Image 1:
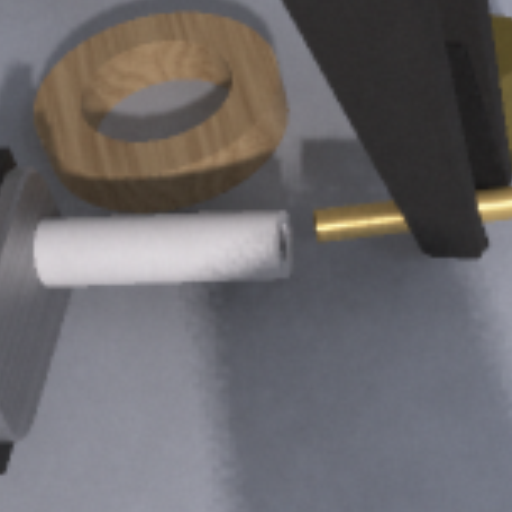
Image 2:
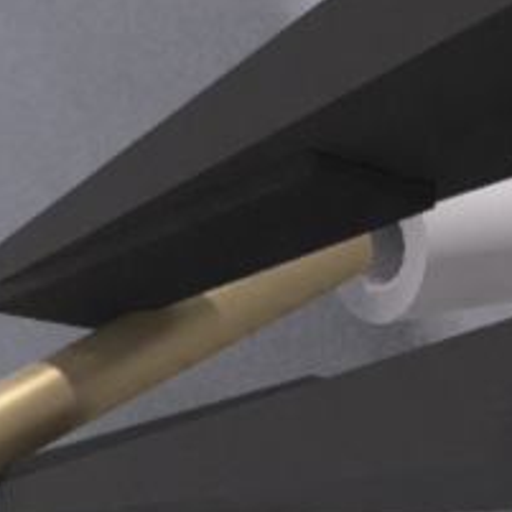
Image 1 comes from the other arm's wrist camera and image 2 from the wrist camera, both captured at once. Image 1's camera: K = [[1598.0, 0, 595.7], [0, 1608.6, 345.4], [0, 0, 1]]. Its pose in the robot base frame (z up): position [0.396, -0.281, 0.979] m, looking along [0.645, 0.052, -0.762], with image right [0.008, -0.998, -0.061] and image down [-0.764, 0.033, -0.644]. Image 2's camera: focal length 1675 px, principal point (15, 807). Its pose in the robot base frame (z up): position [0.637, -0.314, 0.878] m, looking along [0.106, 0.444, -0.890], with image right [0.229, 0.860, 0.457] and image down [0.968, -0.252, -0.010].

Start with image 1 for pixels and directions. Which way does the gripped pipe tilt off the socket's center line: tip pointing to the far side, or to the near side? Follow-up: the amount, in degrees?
Near side, 18°
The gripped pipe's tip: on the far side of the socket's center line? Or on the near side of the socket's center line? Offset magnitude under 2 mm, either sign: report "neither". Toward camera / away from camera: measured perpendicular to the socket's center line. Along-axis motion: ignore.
Near side
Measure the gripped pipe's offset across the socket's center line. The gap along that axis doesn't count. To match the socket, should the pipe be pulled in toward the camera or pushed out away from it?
Pushed out
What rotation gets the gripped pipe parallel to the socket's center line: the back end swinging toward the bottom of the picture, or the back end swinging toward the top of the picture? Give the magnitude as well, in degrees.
Down, 5°
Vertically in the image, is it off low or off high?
High
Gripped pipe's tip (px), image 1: (315, 226)
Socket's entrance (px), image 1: (284, 244)
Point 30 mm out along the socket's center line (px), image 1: (437, 238)
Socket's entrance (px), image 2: (375, 248)
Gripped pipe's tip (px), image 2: (348, 238)
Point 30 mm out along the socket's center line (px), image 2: (101, 285)
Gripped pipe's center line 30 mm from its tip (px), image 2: (66, 390)
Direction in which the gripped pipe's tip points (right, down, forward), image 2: [0.83, -0.50, 0.25]
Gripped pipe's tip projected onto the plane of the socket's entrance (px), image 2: (409, 230)
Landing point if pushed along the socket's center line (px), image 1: (279, 227)
